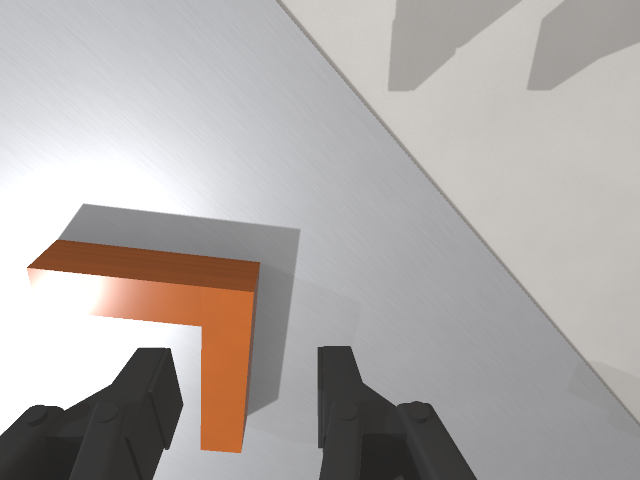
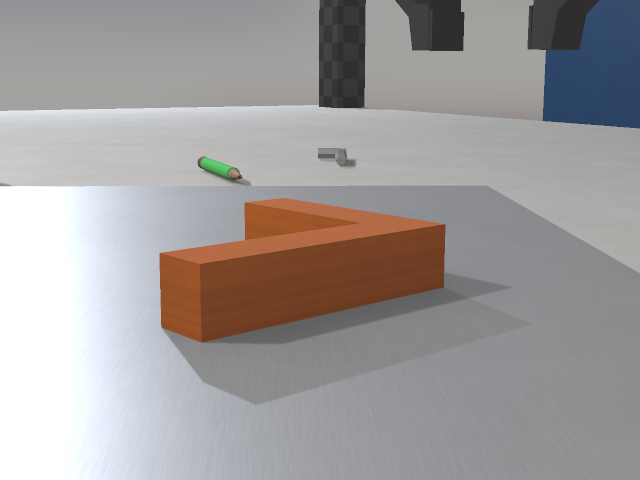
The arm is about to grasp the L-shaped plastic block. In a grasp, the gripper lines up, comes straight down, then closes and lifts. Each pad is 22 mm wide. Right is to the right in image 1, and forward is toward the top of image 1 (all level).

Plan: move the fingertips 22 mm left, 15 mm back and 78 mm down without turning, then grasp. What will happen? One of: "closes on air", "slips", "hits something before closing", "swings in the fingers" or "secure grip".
hits something before closing

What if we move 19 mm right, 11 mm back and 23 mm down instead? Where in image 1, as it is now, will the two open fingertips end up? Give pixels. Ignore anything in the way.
(259, 347) and (374, 346)

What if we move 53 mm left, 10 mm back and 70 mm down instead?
(102, 268) and (192, 267)

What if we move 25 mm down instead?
(199, 317) and (317, 316)

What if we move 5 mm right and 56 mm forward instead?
(158, 184) and (341, 183)

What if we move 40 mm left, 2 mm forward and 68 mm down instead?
(124, 246) and (218, 245)

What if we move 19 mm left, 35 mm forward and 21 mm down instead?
(109, 227) and (247, 226)

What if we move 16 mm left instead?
(118, 377) and (258, 376)
